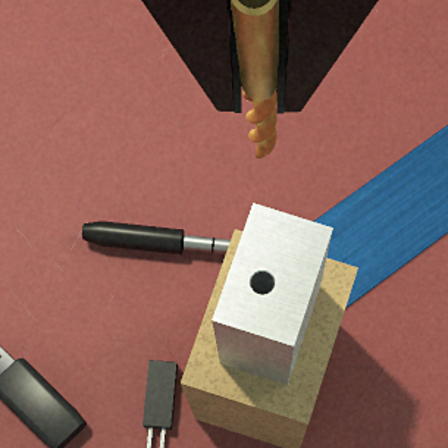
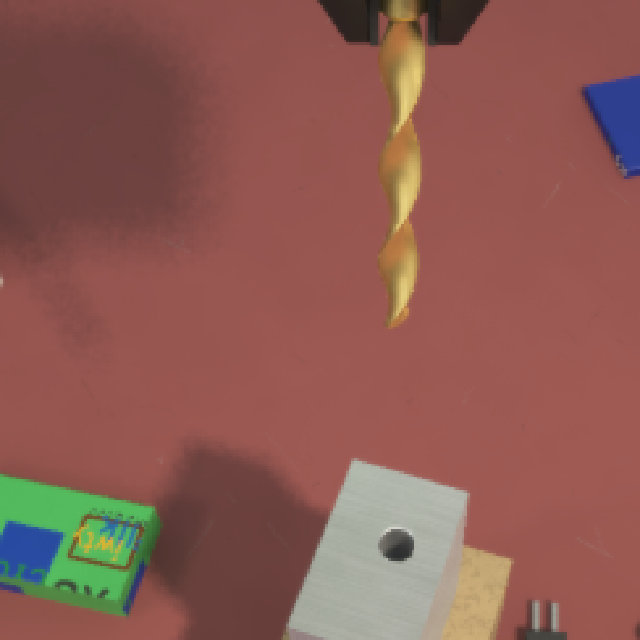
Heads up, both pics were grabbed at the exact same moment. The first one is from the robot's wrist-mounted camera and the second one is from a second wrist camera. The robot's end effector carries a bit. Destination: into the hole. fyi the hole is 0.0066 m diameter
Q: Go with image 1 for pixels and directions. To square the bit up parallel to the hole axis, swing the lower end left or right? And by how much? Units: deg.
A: Left, 1°
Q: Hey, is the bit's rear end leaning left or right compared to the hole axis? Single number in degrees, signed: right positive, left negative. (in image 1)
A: -1
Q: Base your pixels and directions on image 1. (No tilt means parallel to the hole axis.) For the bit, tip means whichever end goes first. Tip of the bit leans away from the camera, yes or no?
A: Yes
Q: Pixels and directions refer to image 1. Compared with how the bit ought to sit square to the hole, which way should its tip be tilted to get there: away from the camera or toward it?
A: Toward it
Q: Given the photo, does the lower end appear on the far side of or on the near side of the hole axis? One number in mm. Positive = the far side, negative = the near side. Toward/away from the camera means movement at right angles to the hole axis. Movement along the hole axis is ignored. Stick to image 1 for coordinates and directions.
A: +0.7
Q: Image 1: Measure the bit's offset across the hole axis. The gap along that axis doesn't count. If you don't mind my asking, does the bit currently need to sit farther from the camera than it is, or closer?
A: closer
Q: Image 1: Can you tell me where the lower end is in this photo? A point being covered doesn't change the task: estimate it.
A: (263, 146)
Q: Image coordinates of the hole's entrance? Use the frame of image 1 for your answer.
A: (262, 282)
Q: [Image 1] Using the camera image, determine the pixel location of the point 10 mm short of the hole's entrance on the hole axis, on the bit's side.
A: (262, 269)
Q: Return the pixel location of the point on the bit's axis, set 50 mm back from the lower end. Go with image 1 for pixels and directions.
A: (258, 56)
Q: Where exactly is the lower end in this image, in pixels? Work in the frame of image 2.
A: (396, 317)
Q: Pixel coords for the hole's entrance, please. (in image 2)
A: (397, 544)
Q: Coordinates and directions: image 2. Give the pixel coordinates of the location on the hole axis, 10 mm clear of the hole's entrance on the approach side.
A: (396, 521)
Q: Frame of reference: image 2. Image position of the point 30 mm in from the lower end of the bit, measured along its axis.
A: (400, 95)
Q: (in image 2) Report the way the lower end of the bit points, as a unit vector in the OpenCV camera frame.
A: [-0.04, 0.71, 0.70]
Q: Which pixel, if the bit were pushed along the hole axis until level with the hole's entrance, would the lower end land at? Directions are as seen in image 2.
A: (398, 548)
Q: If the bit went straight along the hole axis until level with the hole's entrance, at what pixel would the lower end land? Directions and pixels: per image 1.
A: (261, 279)
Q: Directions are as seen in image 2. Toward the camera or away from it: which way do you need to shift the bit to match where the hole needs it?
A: Away
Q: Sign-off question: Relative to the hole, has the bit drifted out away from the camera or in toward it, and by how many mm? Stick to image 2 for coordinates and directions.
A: In toward the camera, 0.7 mm
